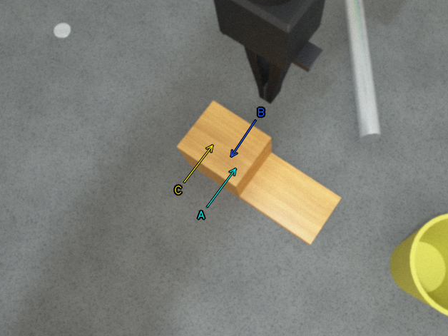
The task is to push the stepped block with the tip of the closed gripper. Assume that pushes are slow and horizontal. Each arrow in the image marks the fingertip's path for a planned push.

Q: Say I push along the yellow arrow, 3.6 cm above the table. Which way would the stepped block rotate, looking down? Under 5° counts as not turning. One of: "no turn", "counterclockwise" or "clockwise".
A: clockwise
